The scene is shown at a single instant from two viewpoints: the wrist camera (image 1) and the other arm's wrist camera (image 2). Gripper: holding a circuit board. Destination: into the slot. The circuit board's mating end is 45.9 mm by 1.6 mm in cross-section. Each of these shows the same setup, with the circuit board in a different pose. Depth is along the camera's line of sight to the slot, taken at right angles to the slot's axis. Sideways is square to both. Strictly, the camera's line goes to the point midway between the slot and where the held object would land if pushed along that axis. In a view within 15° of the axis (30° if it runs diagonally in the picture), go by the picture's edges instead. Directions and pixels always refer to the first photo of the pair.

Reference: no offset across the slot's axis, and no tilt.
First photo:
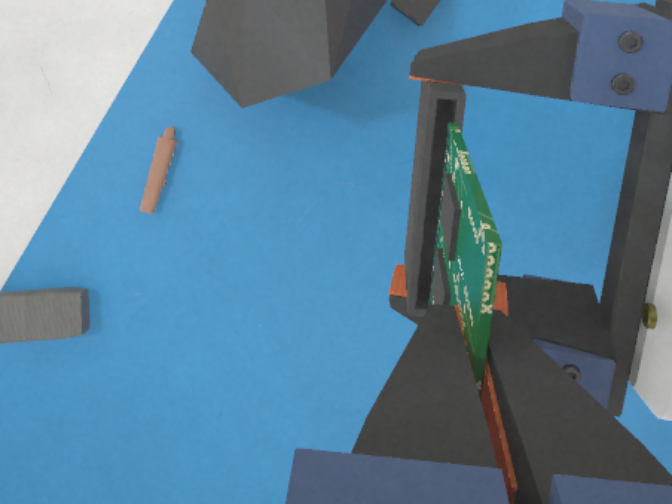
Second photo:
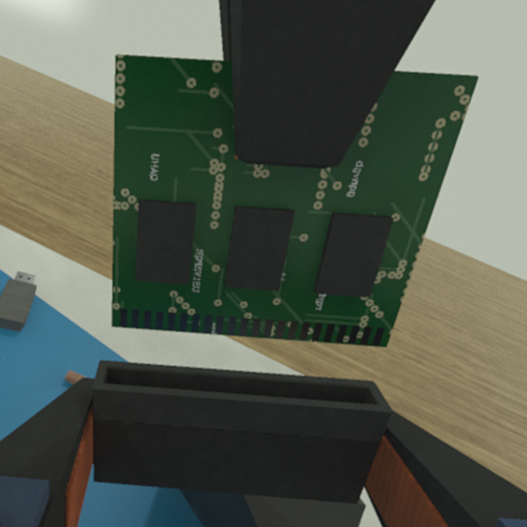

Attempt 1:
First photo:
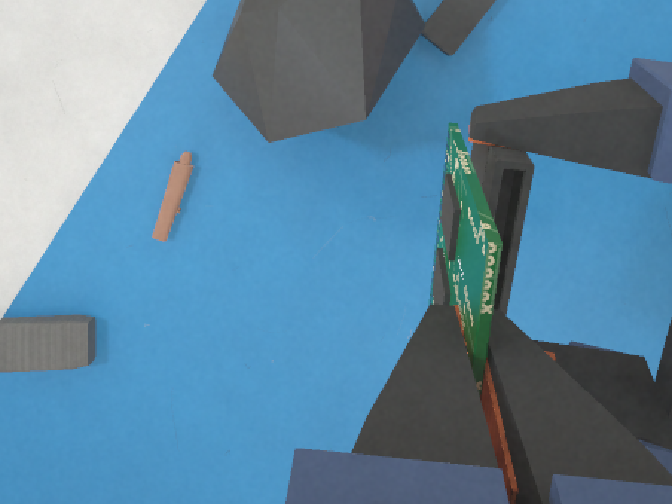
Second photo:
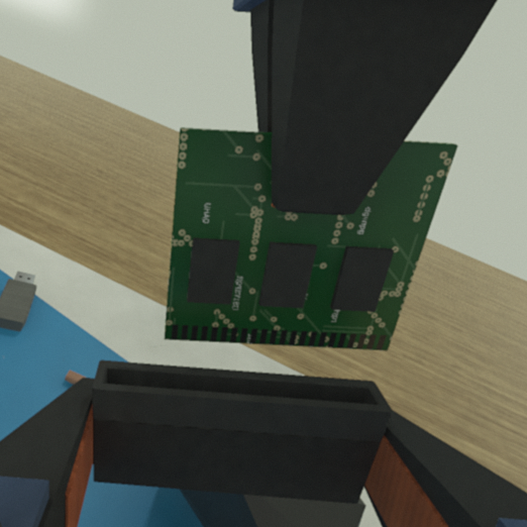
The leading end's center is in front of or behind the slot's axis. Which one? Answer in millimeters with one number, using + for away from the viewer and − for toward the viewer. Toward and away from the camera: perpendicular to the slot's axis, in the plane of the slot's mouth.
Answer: -13

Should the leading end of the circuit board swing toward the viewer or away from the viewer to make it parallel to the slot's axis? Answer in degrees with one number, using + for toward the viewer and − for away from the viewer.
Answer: 0

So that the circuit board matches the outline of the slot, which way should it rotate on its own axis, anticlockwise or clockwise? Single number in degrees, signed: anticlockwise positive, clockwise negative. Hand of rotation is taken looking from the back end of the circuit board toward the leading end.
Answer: -2

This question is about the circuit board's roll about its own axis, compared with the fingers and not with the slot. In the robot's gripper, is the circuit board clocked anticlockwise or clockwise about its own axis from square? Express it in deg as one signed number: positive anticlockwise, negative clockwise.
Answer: 0
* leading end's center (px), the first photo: (440, 236)
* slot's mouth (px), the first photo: (493, 284)

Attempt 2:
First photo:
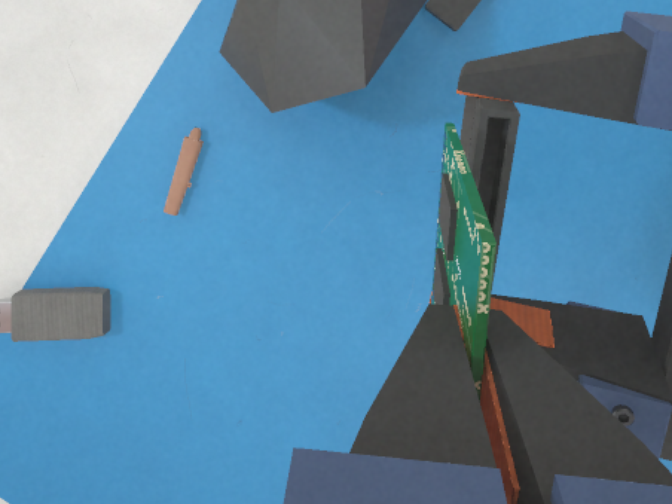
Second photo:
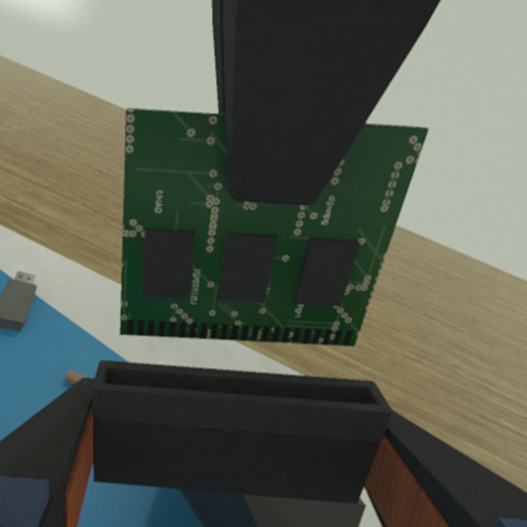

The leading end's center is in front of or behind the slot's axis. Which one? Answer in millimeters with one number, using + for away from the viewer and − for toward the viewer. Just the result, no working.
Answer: -3

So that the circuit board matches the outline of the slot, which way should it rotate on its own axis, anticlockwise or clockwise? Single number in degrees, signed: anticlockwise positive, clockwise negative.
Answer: -3

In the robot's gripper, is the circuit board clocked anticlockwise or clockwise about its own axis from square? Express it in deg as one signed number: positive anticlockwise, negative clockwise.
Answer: 2
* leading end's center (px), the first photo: (440, 236)
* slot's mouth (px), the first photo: (481, 234)

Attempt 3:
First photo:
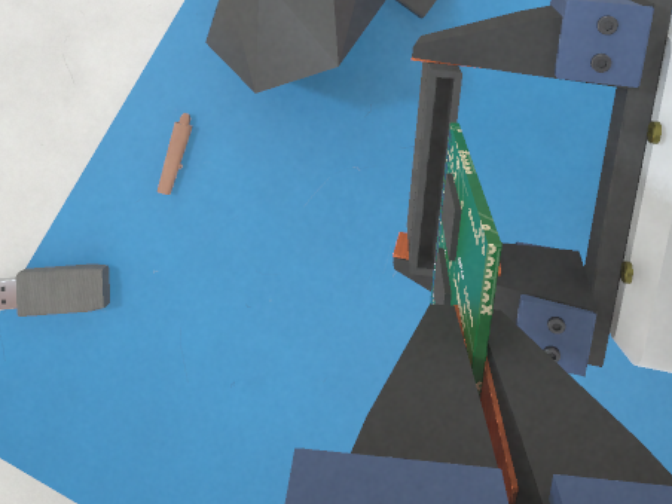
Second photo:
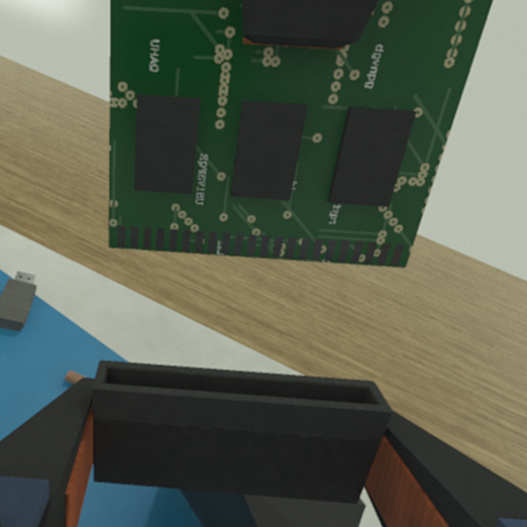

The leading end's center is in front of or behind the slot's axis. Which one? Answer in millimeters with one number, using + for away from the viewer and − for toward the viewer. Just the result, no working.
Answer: 1

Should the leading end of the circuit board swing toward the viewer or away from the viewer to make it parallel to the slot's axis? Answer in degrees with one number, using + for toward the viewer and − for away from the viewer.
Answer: 0

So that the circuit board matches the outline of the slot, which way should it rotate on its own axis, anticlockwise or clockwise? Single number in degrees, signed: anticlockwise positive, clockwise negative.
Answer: 0

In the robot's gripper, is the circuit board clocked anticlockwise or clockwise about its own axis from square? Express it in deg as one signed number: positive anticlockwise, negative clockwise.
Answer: 0
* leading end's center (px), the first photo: (441, 235)
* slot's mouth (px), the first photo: (435, 177)

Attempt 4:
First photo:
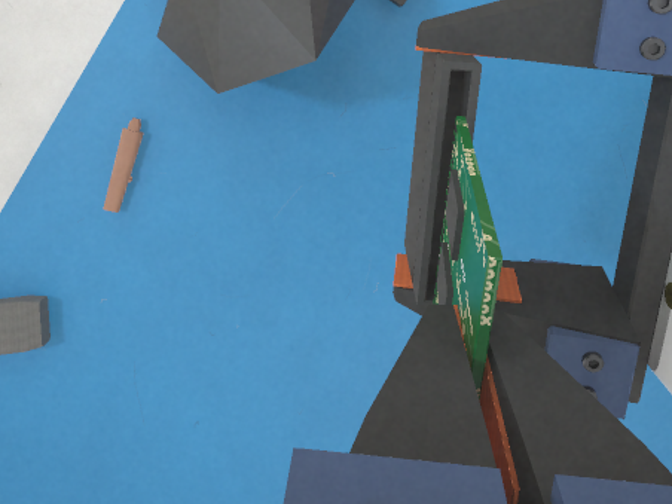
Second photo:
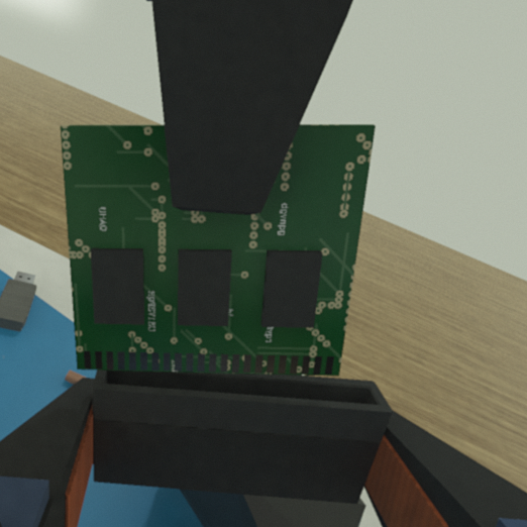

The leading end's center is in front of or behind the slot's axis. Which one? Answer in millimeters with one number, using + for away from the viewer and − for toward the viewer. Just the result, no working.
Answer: 5

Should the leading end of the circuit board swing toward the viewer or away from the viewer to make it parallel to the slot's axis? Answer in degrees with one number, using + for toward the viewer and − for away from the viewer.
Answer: -1

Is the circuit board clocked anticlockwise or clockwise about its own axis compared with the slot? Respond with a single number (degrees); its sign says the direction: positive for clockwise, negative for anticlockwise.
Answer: 0

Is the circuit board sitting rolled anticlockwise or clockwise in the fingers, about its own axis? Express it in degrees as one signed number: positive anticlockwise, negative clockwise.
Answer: 0
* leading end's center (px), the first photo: (446, 227)
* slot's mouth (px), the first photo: (447, 192)
